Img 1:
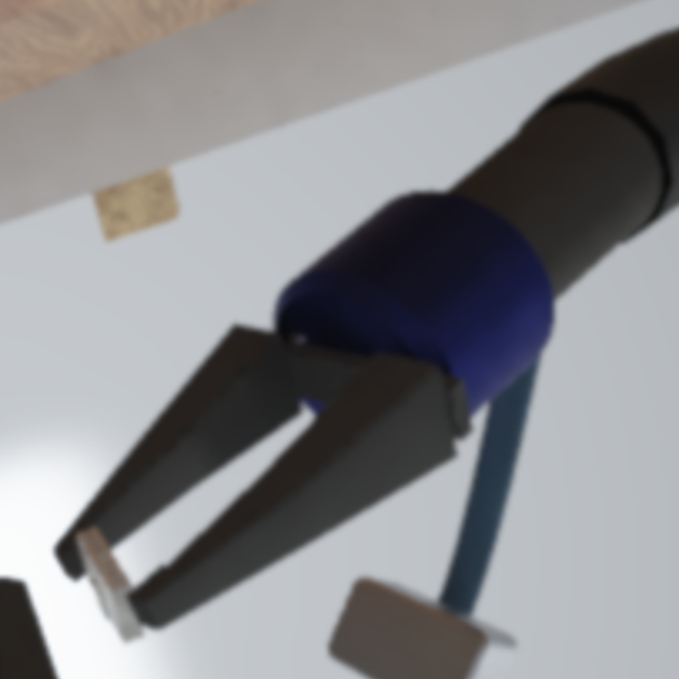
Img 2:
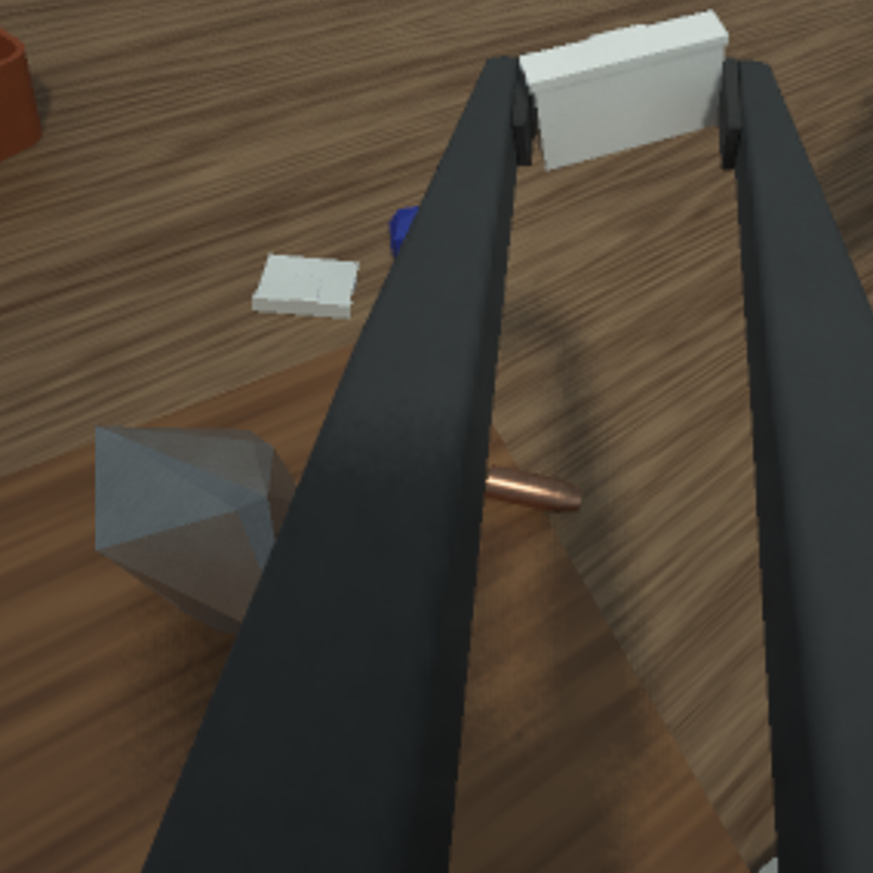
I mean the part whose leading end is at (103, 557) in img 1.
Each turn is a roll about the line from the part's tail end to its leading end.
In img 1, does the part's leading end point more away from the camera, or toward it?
toward

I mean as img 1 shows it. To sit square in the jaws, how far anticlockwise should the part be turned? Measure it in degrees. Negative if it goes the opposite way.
+19.0

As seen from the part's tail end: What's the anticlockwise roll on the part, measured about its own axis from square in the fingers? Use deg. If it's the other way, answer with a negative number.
+19.0

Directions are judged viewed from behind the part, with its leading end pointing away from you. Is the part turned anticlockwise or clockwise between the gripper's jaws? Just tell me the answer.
anticlockwise

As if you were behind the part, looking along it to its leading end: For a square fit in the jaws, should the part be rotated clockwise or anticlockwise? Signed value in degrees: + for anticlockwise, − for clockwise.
-19.0
